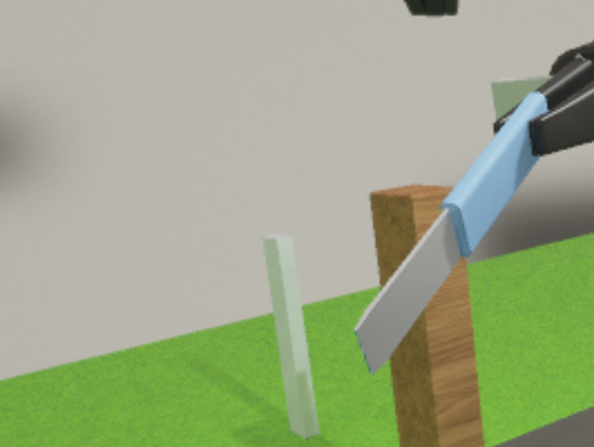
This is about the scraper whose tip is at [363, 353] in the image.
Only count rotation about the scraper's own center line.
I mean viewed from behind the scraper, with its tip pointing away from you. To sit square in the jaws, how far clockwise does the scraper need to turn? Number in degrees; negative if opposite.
8

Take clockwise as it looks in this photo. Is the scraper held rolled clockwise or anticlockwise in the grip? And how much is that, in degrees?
clockwise, 8°

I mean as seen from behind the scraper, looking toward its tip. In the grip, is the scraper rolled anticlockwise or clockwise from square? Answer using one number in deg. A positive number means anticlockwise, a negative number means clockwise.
8

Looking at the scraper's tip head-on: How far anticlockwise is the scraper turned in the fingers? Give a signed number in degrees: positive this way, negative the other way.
-8

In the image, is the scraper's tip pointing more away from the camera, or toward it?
toward
